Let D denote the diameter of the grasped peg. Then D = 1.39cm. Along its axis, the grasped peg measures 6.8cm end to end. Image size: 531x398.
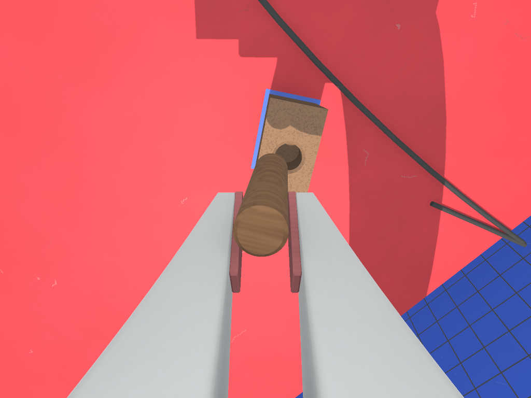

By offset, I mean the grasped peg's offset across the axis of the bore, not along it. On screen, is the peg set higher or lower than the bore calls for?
higher
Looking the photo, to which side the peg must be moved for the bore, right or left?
Right
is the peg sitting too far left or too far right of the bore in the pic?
too far left
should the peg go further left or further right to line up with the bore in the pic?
further right
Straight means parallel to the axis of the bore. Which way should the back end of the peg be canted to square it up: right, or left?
It should be canted right.
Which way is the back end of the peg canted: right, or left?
It's canted left.
